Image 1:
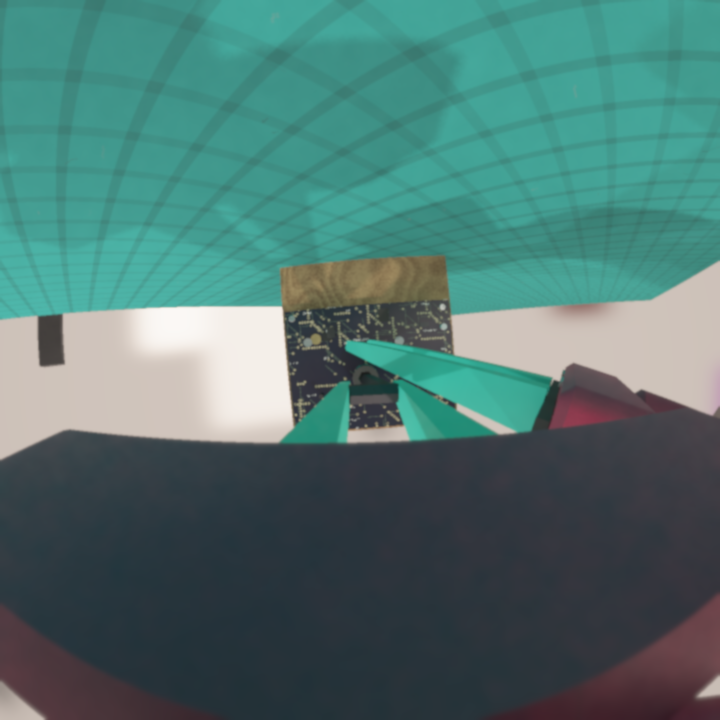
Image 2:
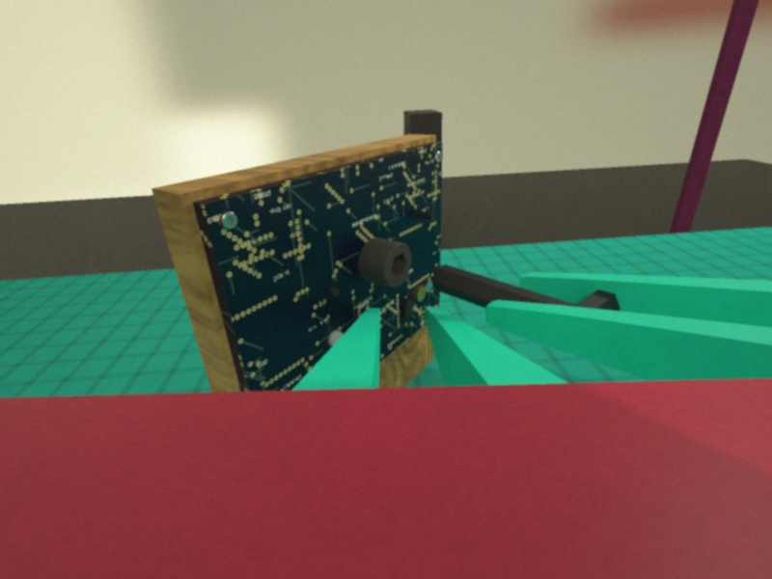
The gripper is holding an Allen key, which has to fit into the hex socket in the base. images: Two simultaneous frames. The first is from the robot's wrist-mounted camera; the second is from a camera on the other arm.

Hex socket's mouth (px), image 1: (365, 378)
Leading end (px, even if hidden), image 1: (367, 381)
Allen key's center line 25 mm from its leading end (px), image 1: (375, 386)
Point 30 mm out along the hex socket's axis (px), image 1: (366, 383)
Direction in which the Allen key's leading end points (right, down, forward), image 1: [-0.15, -0.07, 0.99]
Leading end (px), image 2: (438, 276)
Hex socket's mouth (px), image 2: (399, 266)
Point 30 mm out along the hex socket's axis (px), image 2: (470, 283)
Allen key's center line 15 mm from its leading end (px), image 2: (473, 288)
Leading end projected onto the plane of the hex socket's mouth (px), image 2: (397, 266)
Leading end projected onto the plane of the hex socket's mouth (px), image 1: (366, 378)
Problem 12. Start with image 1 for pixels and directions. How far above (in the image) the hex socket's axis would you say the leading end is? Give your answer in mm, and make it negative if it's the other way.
0.0
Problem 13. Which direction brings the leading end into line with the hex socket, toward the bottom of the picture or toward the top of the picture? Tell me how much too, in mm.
0.0 mm
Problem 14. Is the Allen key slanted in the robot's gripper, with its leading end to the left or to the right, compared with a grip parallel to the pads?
Left
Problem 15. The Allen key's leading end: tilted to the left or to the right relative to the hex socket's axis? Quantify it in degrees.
9.0° left
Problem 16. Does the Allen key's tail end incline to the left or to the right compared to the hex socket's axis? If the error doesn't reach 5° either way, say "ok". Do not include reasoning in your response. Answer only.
Right
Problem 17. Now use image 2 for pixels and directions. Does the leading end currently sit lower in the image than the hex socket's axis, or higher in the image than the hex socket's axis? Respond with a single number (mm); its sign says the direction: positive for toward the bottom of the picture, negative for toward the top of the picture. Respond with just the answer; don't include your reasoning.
0.3
